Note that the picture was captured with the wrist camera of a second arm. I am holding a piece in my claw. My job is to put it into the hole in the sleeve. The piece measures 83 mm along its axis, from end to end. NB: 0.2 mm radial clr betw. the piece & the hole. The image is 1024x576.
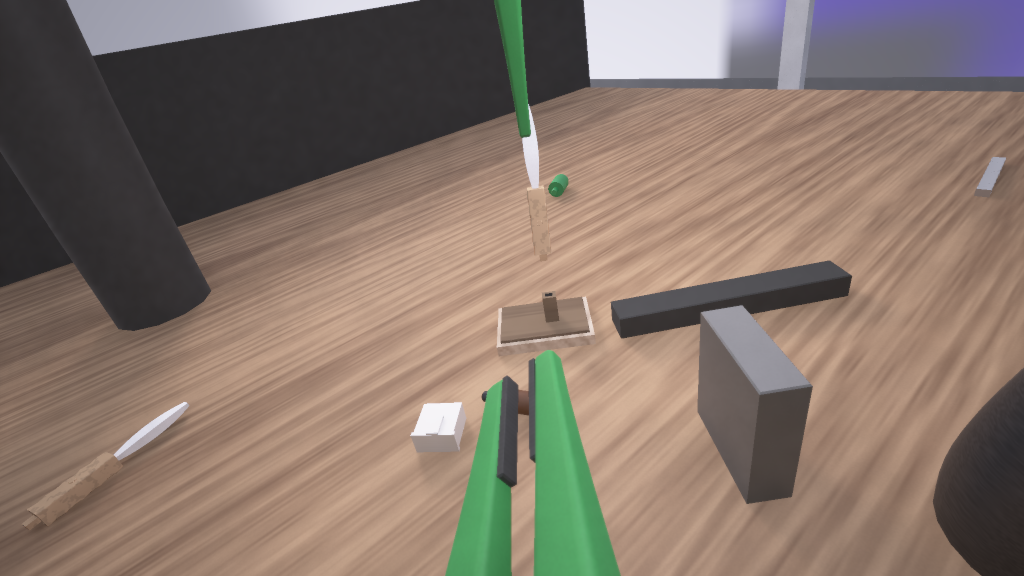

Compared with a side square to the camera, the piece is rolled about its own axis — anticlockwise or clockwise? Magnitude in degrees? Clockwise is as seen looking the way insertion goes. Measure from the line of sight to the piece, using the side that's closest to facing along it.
Hard to tell from this view: somewhere between 36 degrees clockwise and 27 degrees anticlockwise. I'd look again from closer, or from another side.

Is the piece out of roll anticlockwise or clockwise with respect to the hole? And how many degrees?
Hard to tell from this view: probably between 8 degrees clockwise and 54 degrees anticlockwise. I'd look again from closer, or from another side.

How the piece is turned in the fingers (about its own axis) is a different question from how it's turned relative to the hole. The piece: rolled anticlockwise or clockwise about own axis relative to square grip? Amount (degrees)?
Hard to tell from this view: somewhere between 46 degrees clockwise and 17 degrees anticlockwise. I'd look again from closer, or from another side.

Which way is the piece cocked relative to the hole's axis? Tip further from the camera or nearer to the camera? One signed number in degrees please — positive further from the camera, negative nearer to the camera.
-9

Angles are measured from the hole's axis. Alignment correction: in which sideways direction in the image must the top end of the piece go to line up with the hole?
Left

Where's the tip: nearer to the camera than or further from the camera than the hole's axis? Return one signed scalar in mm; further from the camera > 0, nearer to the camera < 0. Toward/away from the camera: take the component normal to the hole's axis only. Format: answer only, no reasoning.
-1.7

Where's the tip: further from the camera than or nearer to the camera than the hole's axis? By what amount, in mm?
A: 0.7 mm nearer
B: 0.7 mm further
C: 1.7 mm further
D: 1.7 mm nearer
D

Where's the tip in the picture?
x=543, y=260

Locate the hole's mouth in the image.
x=548, y=294

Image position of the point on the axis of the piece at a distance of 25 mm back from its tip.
x=538, y=216

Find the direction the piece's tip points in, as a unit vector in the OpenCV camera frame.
[0.13, 0.92, 0.36]

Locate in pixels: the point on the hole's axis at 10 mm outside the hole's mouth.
x=546, y=280

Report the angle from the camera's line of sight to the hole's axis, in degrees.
59

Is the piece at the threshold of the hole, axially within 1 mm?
No

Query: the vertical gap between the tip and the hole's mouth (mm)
24.1
